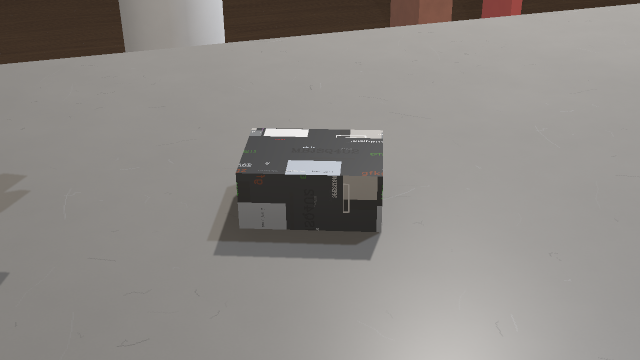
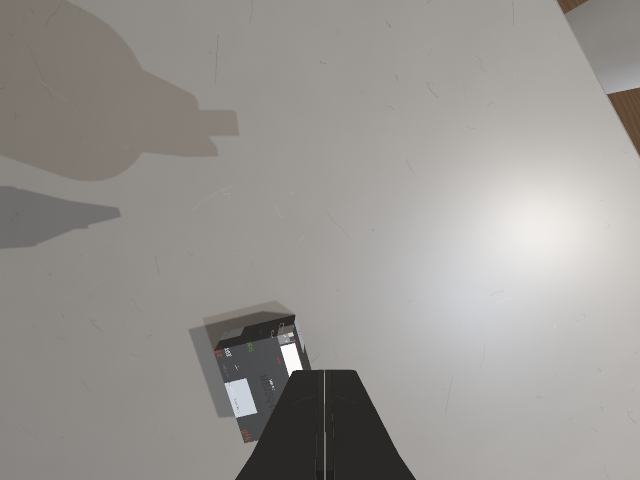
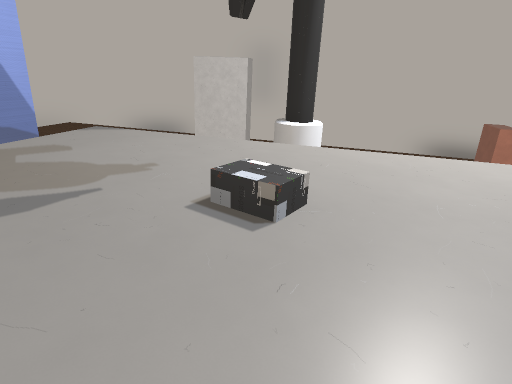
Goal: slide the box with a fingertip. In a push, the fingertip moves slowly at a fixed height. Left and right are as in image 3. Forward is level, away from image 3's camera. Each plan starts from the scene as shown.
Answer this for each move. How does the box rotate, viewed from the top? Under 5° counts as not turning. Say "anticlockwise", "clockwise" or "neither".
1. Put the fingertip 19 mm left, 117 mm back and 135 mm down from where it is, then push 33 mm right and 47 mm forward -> clockwise
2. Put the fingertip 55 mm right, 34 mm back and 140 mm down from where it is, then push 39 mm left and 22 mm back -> anticlockwise
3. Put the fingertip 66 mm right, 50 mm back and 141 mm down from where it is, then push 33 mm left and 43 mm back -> clockwise
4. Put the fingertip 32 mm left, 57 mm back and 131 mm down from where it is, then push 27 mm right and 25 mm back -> anticlockwise
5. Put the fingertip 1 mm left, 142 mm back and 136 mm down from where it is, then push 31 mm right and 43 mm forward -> anticlockwise
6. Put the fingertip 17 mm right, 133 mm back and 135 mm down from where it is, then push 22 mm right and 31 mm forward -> anticlockwise
